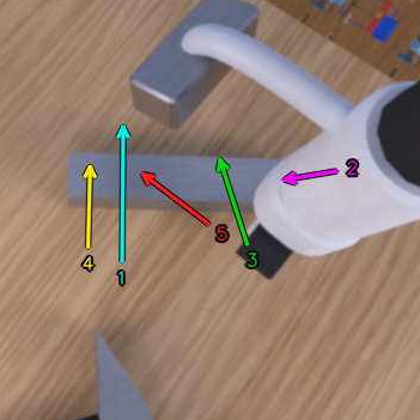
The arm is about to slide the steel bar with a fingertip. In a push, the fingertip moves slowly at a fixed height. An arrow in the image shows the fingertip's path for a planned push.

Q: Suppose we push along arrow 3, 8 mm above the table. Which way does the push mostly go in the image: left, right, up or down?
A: up

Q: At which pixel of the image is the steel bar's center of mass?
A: (185, 184)

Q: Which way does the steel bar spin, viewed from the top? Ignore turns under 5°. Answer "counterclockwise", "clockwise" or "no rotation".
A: counterclockwise
